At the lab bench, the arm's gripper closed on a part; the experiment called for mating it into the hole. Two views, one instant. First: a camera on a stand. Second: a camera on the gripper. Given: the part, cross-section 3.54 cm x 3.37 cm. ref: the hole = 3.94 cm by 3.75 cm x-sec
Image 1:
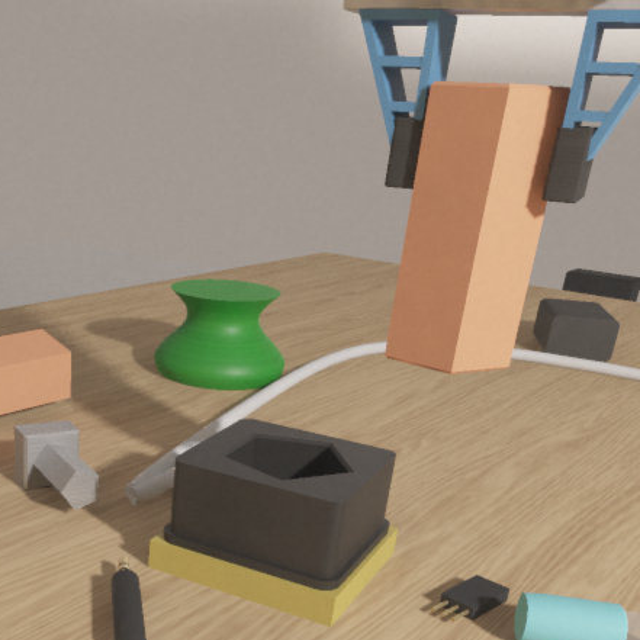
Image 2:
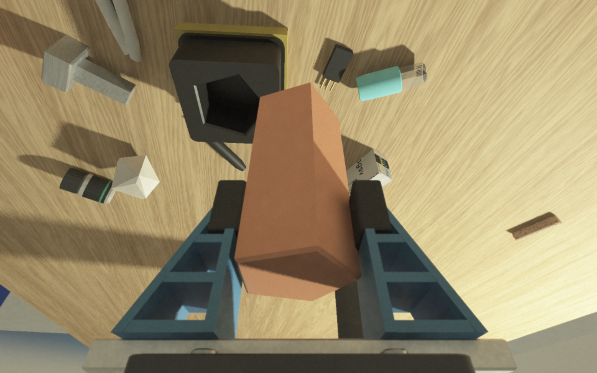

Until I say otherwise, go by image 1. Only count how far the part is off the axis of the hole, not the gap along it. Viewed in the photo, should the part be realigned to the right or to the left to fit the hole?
Left
